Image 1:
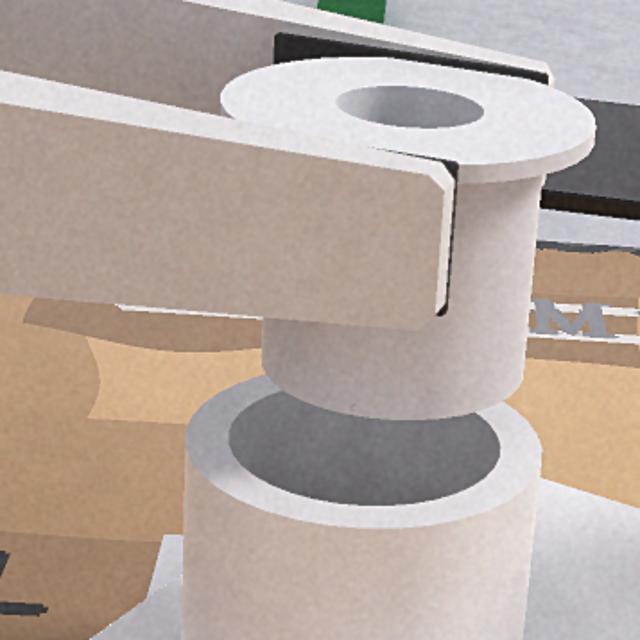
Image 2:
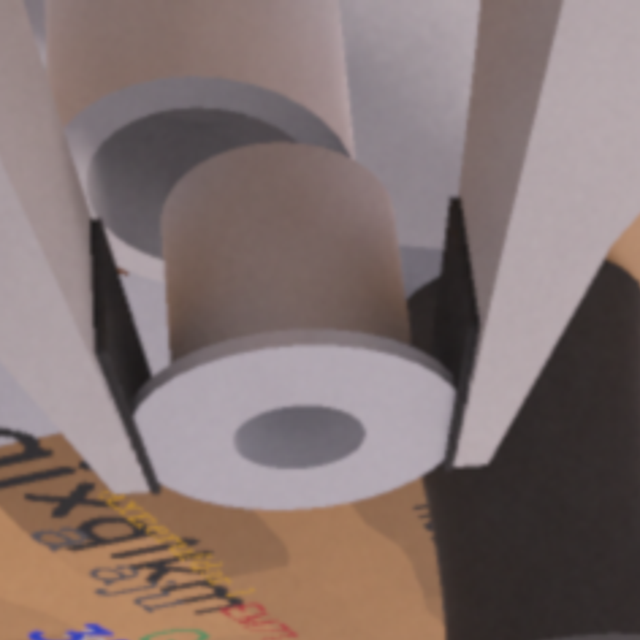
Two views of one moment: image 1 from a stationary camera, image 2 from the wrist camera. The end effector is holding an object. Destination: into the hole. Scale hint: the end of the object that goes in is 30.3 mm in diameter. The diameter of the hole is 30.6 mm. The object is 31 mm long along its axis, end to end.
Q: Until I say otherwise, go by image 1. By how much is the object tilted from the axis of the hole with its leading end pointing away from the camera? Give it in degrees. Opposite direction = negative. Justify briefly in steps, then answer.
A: If it were straight, the object would be seen about 65° from end-on
It's seen about 66° from end-on
Its tail end leans 66 - 65 = 1° further from the camera, so its leading end points nearer to the camera
=> -1

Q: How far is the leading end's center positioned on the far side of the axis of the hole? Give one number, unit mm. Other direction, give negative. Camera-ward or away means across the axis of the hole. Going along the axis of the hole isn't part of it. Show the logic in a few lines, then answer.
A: Image 1: leading end at (393, 363), hole at (365, 439)
Image 2: leading end at (279, 227), hole at (206, 195)
Let g be the gap along the axis, d the offset away from image 1's camera, and s the offset to the right in image 1
s ≈ 2.6 mm
In image 1 it looks 9.0 mm out along the axis: 0.89 g + 0.46 d = 9.0
In image 2 it looks 9.2 mm across the axis (right is positive): 0.93 d + 0.37 s = 9.2
Solving: g = 5.5 mm, d = 8.9 mm
=> 8.9
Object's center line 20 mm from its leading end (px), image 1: (404, 200)
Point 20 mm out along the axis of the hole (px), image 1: (375, 275)
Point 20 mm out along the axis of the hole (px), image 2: (214, 327)
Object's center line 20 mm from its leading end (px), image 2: (292, 361)
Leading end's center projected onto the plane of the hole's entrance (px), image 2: (276, 191)
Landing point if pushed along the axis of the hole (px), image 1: (390, 406)

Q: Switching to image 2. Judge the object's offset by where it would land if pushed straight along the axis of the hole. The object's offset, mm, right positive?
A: 9.2 mm

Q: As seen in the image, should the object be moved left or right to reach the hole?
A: Left
